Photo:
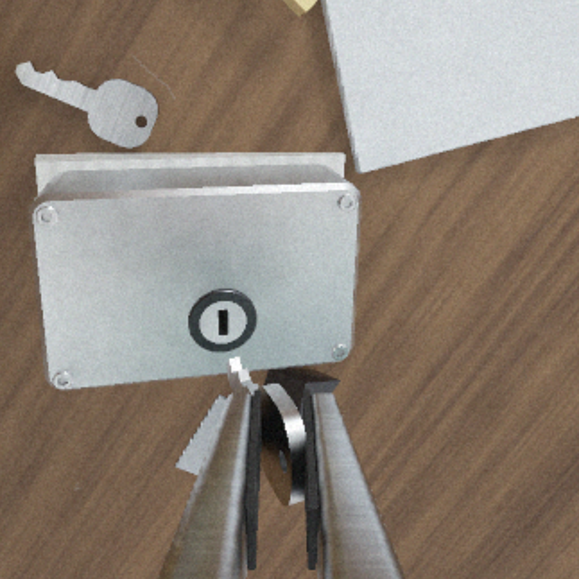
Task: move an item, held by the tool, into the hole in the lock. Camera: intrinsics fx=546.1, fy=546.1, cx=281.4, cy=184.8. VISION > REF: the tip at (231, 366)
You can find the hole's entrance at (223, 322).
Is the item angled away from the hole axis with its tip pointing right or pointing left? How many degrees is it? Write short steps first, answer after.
Tip at (231, 366)
30 mm back along its center line: (271, 429)
If it were straight, that would be at (247, 446)
The difference has a component of 27.2 px right
At about 4.76 px/mm, that's 27.2 / 4.76 = 5.7 mm
Its tail end leans asin(5.7 / 30) = 11° that way, so its tip points left
Answer: 11 deg left

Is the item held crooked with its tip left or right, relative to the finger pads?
Left

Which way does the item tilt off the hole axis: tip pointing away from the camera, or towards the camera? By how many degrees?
4 deg away
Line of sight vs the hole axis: 29 deg
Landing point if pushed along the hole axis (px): (223, 328)
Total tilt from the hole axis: 12 deg
